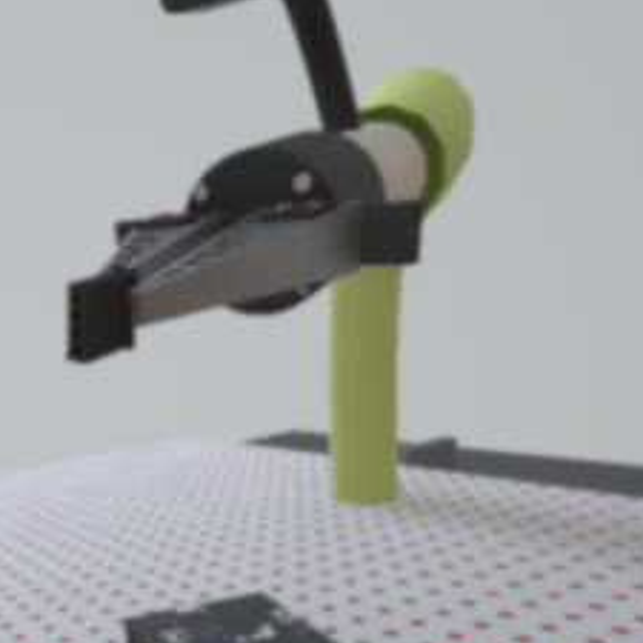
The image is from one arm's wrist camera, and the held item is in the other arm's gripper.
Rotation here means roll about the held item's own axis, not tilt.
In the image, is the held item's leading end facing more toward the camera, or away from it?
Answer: toward
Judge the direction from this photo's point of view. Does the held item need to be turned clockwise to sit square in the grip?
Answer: no
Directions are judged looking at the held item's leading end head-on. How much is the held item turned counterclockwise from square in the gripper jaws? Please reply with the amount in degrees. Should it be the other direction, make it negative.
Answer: -6
